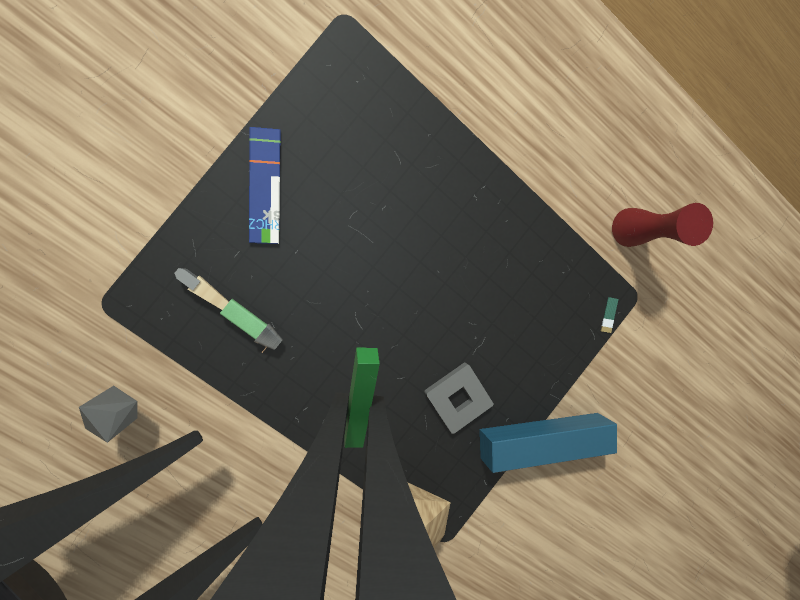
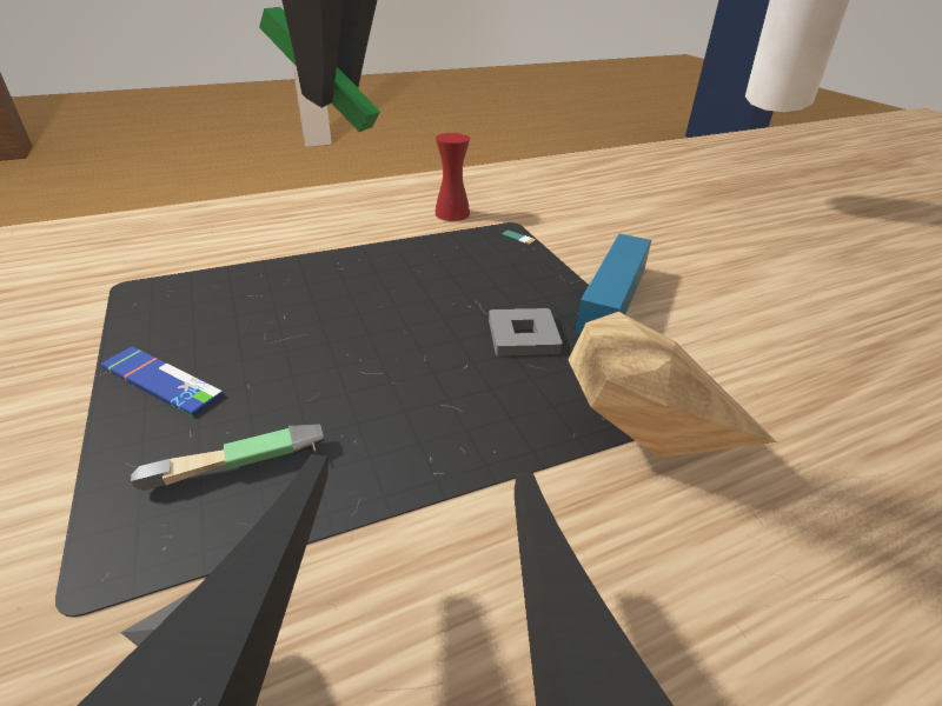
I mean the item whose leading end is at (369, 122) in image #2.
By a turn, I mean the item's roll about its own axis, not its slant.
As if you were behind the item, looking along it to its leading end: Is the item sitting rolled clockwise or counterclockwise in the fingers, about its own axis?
counterclockwise

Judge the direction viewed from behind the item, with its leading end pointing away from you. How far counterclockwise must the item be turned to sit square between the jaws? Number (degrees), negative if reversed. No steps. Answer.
-9

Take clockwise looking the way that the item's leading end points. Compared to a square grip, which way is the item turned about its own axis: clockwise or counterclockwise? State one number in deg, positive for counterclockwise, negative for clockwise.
9
